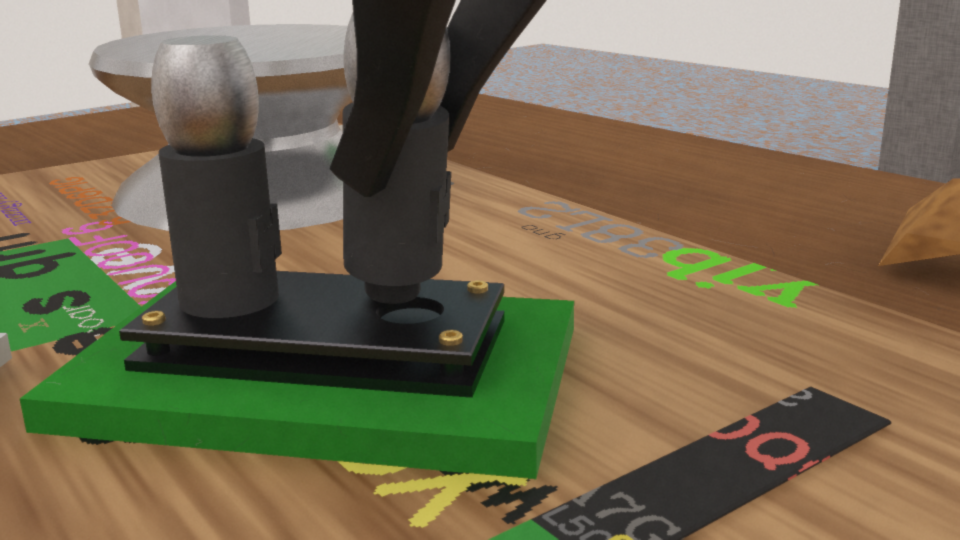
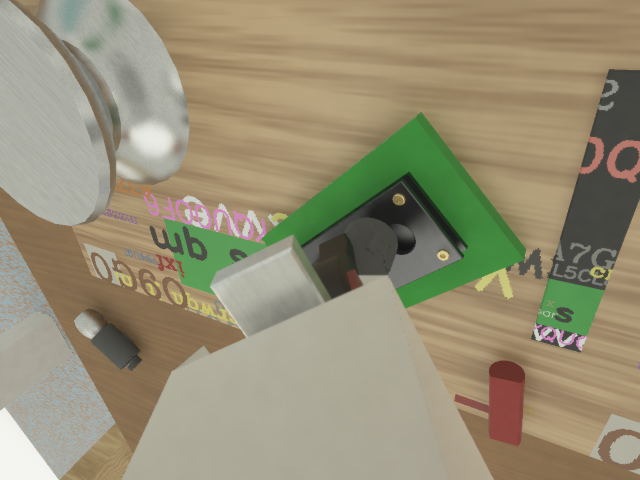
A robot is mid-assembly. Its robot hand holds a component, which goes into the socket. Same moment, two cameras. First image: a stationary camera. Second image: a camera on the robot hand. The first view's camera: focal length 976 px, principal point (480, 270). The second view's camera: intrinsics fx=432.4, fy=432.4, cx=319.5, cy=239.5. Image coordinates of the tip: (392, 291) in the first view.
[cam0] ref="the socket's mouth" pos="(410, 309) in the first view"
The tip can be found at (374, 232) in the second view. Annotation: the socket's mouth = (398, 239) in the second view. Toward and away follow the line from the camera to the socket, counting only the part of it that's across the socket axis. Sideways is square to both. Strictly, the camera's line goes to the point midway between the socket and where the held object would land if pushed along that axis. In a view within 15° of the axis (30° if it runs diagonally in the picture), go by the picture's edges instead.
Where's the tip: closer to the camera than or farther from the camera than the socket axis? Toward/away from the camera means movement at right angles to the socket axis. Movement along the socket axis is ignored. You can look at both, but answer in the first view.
Farther
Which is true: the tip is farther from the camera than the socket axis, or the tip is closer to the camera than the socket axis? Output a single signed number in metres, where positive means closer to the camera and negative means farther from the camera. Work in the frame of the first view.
-0.0096
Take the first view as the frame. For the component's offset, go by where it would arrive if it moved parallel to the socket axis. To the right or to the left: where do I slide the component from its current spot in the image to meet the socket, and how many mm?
To the right, 3.9 mm
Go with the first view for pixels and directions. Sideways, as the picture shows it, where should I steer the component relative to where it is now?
Further right
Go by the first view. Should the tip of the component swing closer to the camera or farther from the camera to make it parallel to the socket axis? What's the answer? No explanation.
Closer
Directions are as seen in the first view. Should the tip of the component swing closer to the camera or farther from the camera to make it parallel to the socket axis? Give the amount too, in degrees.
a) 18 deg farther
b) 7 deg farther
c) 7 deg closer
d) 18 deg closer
c
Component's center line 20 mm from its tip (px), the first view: (394, 213)
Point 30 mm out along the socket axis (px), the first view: (404, 182)
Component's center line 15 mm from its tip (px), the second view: (366, 251)
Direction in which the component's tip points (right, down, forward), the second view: [0.33, -0.53, 0.78]
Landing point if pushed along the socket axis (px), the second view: (375, 231)
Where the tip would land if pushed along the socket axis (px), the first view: (392, 294)
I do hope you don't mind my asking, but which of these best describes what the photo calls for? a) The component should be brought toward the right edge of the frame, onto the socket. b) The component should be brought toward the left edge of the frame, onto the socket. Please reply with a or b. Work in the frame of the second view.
a
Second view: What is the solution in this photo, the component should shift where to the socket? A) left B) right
B
